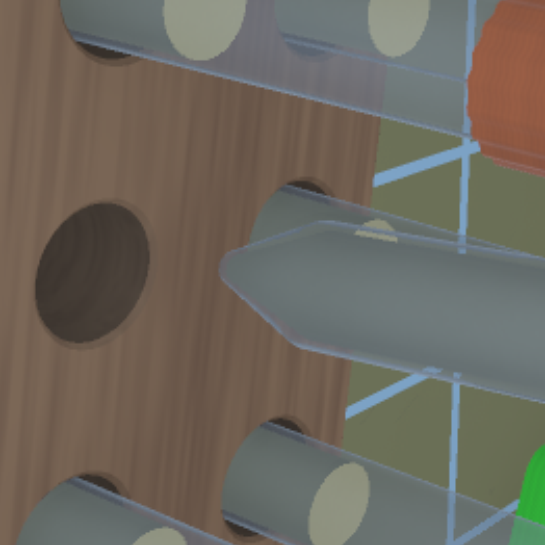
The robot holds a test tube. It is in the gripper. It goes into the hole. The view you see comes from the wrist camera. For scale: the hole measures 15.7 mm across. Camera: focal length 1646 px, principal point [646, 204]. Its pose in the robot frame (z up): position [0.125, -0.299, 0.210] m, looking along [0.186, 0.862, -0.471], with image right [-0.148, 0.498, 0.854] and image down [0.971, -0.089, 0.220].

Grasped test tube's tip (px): [230, 267]
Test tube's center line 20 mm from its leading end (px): [379, 296]
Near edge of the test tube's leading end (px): [219, 263]
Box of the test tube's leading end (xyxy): [218, 251, 241, 282]
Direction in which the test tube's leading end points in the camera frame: [-0.87, -0.13, 0.47]
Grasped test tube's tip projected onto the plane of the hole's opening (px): [131, 235]
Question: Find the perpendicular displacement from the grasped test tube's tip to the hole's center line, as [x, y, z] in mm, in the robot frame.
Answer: [4.0, -4.1, 0.0]
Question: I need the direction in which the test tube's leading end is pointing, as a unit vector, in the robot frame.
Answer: [0.09, -0.01, -1.00]
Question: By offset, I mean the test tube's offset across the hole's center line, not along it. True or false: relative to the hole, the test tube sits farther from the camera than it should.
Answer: True
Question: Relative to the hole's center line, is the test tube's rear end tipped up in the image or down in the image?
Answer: Up
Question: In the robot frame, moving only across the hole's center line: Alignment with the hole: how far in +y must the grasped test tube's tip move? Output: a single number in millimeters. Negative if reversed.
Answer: -4.1
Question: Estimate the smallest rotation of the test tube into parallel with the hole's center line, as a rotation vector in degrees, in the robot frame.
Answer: [1, 5, 0]
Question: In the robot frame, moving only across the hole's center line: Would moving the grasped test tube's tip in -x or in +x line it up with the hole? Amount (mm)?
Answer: +x, 4.0 mm
